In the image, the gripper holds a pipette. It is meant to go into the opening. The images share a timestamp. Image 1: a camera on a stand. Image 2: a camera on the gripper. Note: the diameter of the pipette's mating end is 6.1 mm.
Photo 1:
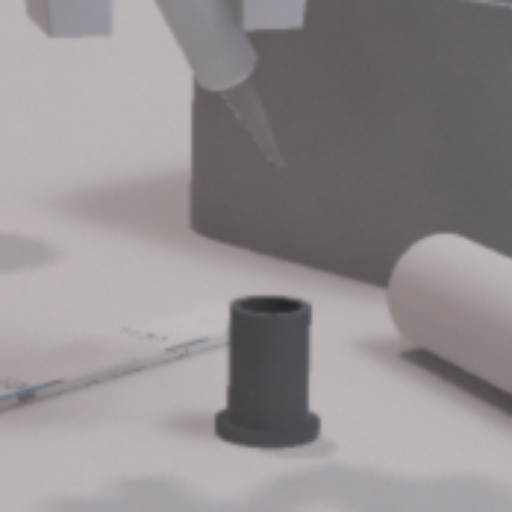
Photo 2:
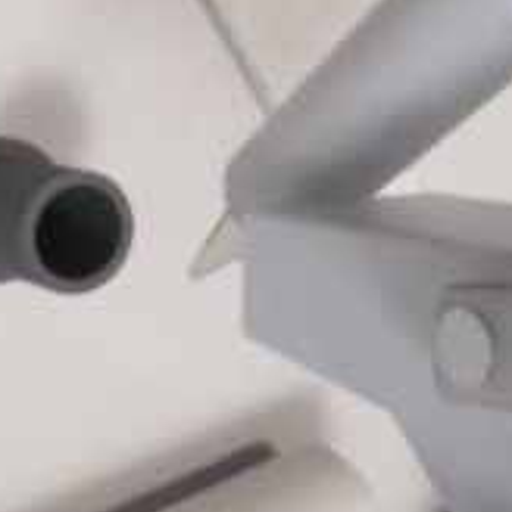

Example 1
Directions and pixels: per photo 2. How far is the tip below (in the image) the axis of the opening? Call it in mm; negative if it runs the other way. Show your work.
Tip at (193, 274), opening at (78, 232)
Gap along the axis ≈ 23.1 mm
Pushed straight in, it lands at (75, 241)
Its miss has a component of 8.9 px down in the image
Scale that way ≈ 9.45 px/mm
Offset = 8.9 / 9.45 = 0.9 mm
Final answer: 0.9
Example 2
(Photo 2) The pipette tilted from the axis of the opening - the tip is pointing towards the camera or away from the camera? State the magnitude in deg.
Away, 18 degrees
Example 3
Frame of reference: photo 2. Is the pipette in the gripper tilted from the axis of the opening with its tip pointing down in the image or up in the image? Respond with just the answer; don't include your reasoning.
Down
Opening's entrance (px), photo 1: (270, 305)
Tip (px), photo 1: (279, 168)
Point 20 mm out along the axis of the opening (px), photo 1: (273, 186)
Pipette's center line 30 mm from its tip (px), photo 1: (199, 15)
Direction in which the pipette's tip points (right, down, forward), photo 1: [0.42, 0.76, 0.50]
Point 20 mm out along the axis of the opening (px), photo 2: (178, 260)
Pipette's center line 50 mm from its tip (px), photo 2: (472, 14)
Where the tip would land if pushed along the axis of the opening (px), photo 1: (276, 305)
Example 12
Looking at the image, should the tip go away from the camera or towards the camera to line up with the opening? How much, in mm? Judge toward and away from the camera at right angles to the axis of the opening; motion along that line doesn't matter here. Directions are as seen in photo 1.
Away, 0.1 mm
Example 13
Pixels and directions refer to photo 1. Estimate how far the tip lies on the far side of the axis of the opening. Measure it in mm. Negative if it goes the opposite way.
-0.1
